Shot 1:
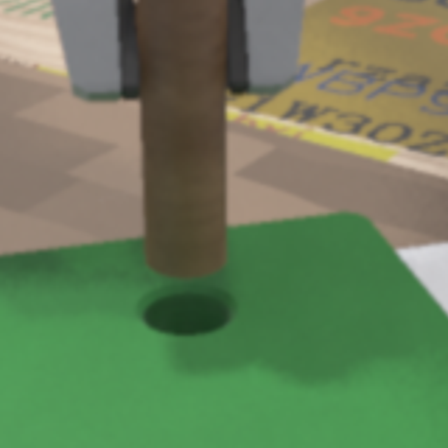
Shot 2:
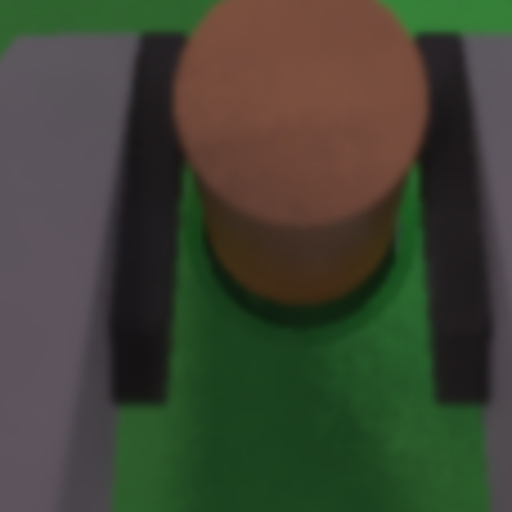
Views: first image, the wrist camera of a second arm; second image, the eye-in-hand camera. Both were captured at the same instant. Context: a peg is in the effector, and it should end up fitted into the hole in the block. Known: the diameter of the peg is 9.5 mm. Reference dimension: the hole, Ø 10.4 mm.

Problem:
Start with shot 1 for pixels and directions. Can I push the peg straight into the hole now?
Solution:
Yes. It's lined up and straight, so slide it straight in.
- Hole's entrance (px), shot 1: (186, 308)
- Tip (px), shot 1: (186, 258)
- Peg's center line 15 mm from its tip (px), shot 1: (183, 137)
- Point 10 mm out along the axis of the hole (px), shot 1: (185, 232)
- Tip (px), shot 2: (300, 205)
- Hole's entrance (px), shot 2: (301, 224)
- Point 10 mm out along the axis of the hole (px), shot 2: (301, 201)
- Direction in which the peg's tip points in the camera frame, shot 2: [0.00, 0.33, 0.94]
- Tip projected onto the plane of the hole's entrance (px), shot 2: (300, 221)
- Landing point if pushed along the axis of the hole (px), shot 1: (187, 309)
